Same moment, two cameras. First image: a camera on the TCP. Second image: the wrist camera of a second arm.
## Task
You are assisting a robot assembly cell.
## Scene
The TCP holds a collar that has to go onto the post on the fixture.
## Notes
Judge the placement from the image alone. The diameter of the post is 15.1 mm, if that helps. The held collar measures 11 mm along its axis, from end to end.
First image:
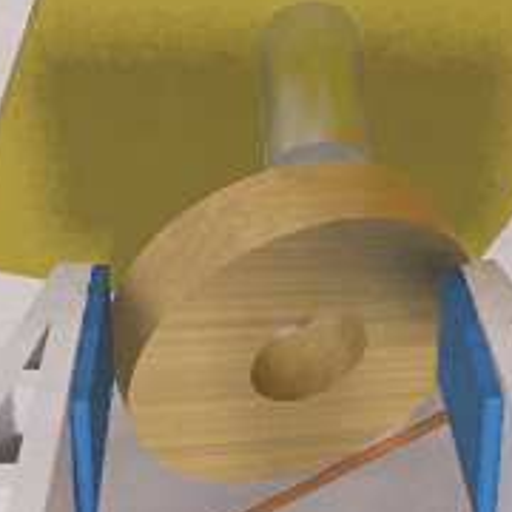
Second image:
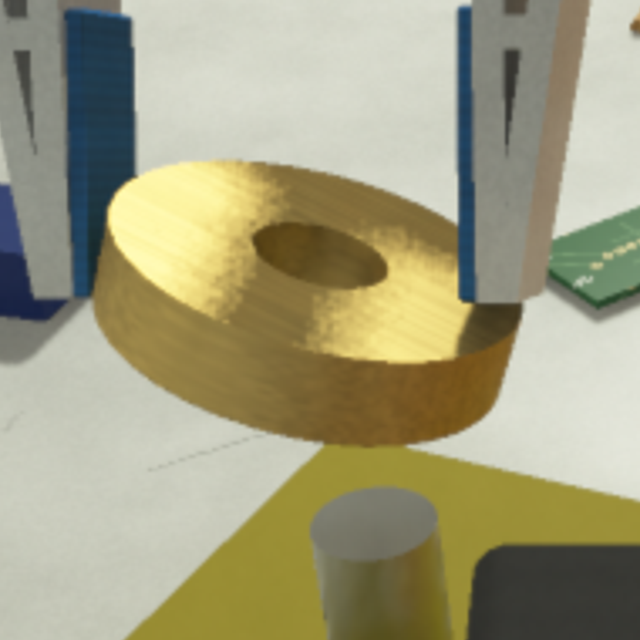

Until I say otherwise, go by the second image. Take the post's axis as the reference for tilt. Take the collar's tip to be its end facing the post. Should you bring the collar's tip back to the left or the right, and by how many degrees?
The right, 20°
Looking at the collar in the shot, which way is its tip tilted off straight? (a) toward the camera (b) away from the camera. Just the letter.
a
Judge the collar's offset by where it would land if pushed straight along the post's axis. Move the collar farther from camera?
No
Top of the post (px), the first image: (318, 177)
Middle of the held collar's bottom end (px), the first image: (278, 297)
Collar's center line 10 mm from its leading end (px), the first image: (307, 354)
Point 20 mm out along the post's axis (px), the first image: (326, 293)
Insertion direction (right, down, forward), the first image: [-0.01, -0.75, 0.66]
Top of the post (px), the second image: (373, 523)
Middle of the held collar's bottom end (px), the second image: (300, 339)
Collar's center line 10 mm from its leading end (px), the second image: (319, 261)
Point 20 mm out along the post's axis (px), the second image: (352, 378)
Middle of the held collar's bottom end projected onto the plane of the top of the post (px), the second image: (326, 504)
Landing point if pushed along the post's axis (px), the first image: (273, 161)
